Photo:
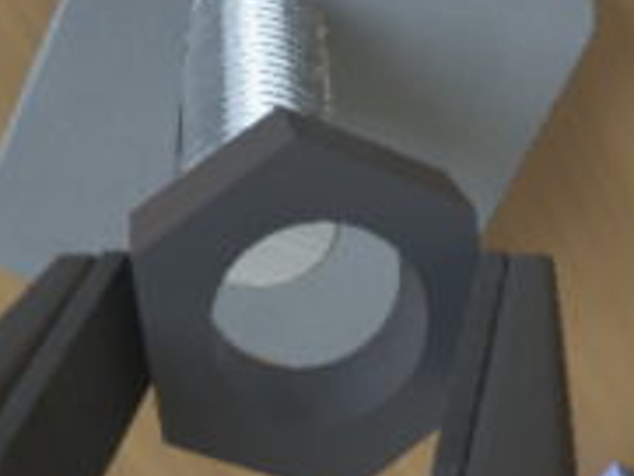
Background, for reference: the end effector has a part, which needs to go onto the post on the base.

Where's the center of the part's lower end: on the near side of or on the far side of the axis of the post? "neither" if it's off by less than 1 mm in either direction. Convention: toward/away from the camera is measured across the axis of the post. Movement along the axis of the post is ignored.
near side

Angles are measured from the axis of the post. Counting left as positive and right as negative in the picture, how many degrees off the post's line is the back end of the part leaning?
-5°

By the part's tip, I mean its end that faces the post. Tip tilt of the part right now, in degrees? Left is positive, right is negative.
+5°

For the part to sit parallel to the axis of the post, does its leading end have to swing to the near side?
yes
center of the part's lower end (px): (302, 275)
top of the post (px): (257, 219)
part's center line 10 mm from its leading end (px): (316, 311)
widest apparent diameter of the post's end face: 160 px
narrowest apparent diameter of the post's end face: 136 px
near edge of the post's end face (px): (255, 150)
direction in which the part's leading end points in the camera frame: [-0.32, -0.29, 0.90]
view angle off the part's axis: 17°

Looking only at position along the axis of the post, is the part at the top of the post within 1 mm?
no
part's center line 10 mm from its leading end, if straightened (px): (305, 338)
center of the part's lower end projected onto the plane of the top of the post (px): (298, 180)
